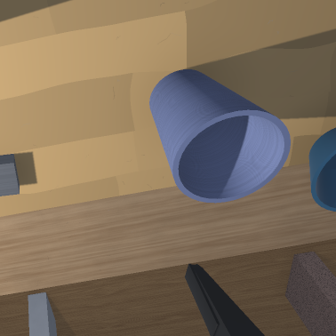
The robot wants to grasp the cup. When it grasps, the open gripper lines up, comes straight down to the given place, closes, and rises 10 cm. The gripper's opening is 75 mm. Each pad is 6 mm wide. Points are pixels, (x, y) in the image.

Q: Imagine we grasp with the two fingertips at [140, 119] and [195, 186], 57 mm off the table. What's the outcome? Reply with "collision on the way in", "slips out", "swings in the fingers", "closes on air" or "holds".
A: slips out
